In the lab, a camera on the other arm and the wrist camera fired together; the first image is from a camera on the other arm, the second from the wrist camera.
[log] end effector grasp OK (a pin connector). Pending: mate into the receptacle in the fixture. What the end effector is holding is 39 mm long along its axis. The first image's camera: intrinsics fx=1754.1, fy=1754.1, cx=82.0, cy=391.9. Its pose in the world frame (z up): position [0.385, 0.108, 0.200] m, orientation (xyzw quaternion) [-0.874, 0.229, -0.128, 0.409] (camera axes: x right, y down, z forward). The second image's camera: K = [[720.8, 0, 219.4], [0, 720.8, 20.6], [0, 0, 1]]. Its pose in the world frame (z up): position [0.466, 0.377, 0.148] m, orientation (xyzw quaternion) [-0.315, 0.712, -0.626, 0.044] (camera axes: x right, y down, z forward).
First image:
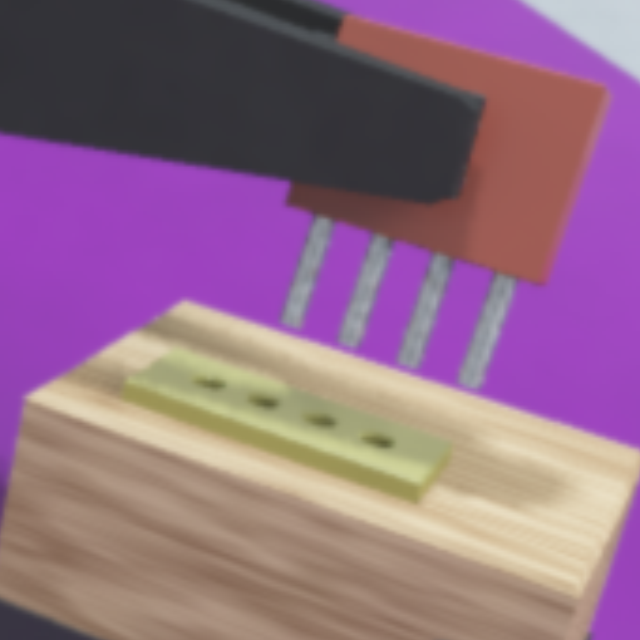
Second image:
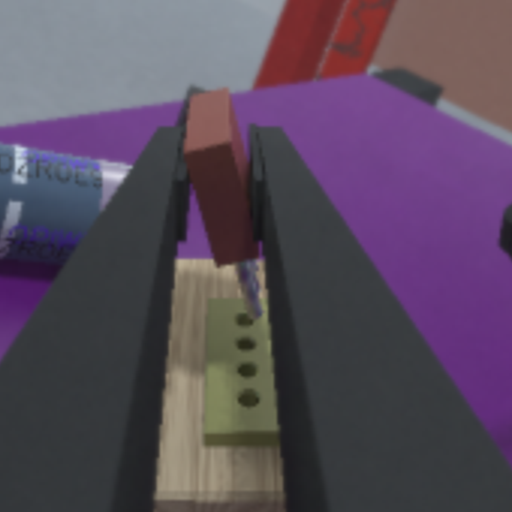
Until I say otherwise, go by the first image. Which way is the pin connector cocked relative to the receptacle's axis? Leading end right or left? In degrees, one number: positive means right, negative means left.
-4
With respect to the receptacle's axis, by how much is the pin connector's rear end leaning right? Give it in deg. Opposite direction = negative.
4
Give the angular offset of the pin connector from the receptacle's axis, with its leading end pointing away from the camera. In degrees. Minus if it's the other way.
-15
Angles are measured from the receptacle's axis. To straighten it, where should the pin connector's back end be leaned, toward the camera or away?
It should be leaned toward the camera.
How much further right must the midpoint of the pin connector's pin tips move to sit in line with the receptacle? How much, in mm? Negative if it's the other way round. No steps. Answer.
-9
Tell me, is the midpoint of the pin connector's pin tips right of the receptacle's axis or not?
yes
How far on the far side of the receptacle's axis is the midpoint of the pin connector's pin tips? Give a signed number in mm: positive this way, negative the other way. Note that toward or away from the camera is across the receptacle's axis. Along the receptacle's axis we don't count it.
-4
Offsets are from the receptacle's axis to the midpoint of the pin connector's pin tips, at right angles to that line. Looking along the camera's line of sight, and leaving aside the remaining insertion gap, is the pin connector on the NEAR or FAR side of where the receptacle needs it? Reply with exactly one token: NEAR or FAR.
NEAR
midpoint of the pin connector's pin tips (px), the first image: [377, 355]
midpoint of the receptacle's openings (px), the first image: [290, 409]
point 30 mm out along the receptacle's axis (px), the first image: [344, 192]
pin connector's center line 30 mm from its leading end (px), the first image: [454, 126]
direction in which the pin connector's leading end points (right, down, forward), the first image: [-0.30, 0.94, 0.14]
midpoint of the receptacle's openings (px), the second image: [246, 355]
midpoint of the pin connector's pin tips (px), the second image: [252, 280]
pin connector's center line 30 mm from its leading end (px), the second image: [218, 156]
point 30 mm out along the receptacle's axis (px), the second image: [249, 225]
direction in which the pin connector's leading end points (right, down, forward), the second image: [0.25, 0.95, 0.21]
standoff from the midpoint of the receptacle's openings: 11 mm
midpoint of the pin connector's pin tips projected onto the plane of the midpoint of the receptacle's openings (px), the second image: [251, 326]
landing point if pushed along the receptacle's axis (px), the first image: [355, 436]
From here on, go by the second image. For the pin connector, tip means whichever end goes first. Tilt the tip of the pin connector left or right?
Left
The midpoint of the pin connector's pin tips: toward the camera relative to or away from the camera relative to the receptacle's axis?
away
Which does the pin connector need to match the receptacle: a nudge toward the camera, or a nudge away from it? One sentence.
It needs a nudge toward the camera.
